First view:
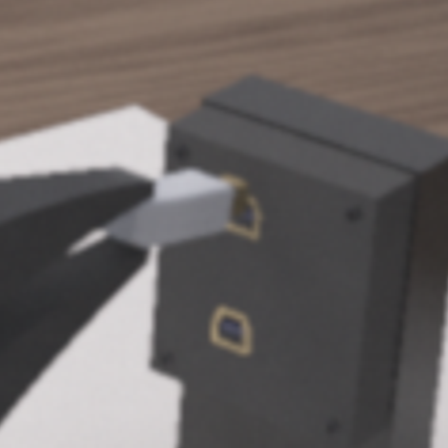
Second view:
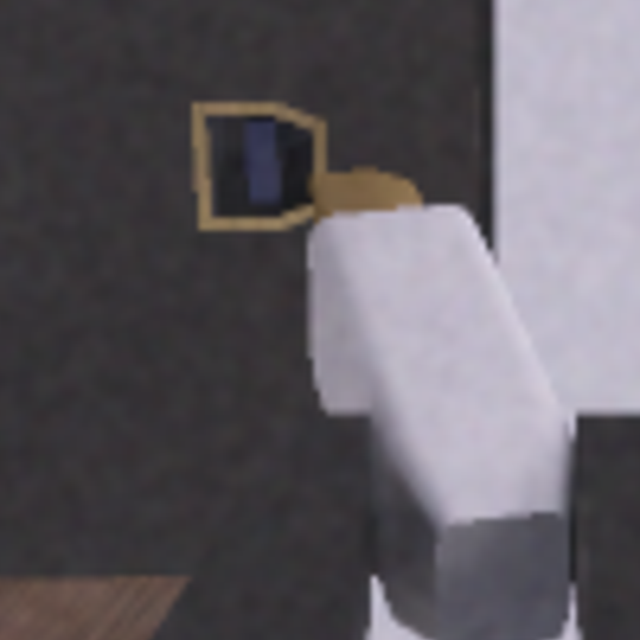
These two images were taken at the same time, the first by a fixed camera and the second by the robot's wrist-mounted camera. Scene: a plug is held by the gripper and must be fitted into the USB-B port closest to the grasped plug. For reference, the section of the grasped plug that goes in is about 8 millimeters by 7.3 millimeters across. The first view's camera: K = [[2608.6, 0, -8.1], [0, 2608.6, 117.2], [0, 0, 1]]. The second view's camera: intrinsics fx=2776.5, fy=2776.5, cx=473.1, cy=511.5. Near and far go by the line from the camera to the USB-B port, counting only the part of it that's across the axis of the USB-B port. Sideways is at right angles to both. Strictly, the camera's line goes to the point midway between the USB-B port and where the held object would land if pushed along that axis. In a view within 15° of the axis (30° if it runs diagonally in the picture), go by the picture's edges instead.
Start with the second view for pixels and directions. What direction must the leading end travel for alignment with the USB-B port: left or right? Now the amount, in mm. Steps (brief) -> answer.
Leading end at [362, 219], USB-B port at [261, 166]
Gap along the axis ≈ 5.7 mm
Pushed straight in, it lands at [365, 184]
Its miss has a component of 105.1 px right
Scale that way ≈ 13.6 px/mm
Offset = 105.1 / 13.6 = 7.7 mm
So: left, 7.7 mm
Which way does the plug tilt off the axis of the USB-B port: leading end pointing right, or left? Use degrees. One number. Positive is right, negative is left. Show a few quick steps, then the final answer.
Leading end at [362, 219]
30 mm back along its center line: [442, 427]
If it were straight, that would be at [346, 433]
The difference has a component of 95.0 px right
At about 15.84 px/mm, that's 95.0 / 15.84 = 6.0 mm
Its rear end leans asin(6.0 / 30) = 12° that way, so its leading end points left
So: -12
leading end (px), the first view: [235, 194]
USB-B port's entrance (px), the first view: [241, 213]
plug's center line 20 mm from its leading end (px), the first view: [188, 204]
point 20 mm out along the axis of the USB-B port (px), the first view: [192, 240]
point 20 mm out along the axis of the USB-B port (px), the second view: [242, 295]
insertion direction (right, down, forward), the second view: [0.00, -0.54, 0.84]
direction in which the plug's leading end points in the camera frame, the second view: [-0.20, -0.52, 0.83]
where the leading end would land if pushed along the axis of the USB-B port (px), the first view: [248, 186]
